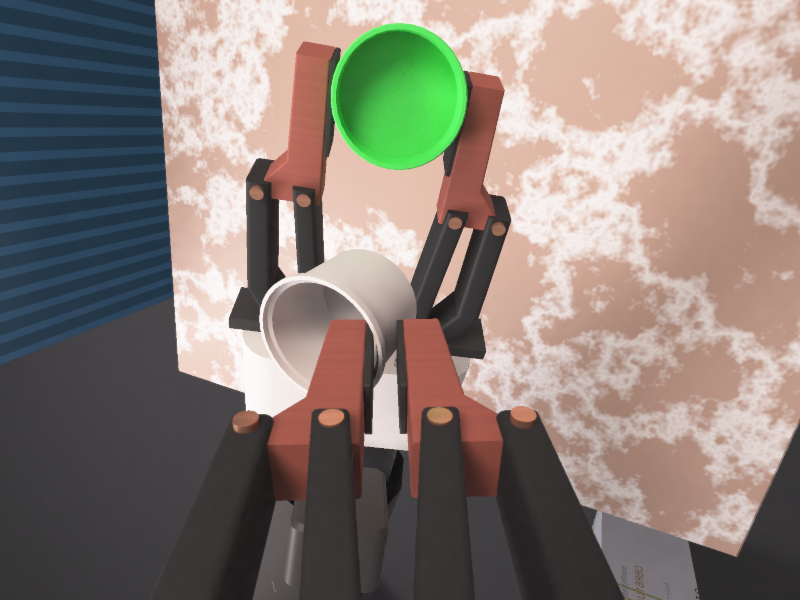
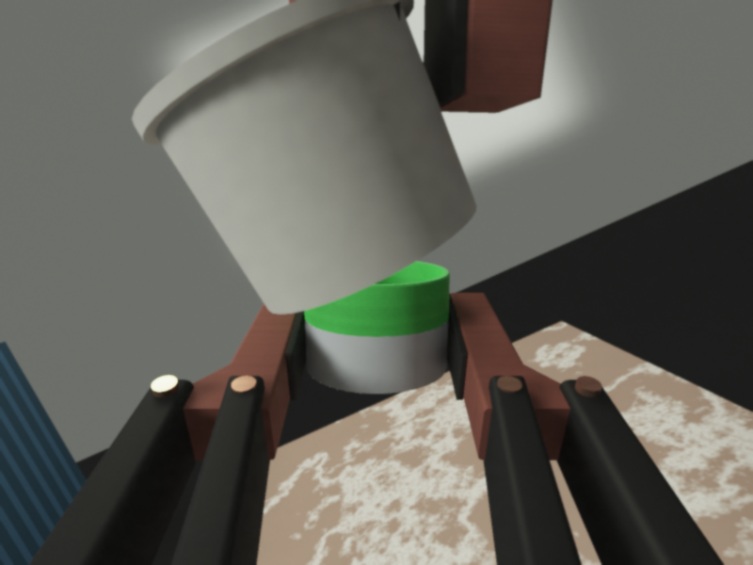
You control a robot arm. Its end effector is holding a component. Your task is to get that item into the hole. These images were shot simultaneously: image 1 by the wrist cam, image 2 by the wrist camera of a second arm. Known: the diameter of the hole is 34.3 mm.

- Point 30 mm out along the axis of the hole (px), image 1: (403,111)
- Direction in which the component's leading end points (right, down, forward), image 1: [0.42, -0.41, 0.81]
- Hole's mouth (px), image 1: (399,101)
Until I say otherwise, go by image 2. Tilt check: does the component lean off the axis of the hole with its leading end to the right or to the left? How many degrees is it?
26° right
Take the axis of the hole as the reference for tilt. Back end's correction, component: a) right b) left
a
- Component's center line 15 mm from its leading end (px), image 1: (341,322)
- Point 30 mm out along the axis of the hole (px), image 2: (376,148)
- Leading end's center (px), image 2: (369,252)
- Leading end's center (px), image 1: (367,299)
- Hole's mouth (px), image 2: (376,270)
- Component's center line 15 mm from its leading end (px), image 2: (318,150)
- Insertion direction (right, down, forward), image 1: [-0.03, -0.44, 0.90]
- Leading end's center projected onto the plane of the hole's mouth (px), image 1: (368,282)
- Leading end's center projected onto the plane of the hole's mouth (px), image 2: (369,338)
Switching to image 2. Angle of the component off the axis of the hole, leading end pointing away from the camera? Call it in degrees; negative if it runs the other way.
5
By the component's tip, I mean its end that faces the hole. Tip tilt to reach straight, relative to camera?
5° toward the camera.
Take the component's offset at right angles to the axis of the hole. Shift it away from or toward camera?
Away
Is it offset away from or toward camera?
Toward
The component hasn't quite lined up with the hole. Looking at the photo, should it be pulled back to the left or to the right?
It should be pulled back to the right.
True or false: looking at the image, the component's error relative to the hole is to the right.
False
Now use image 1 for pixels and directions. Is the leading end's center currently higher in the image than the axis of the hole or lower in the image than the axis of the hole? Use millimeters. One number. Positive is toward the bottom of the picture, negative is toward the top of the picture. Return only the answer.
53.4
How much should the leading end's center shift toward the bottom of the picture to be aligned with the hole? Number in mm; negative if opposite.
-53.4
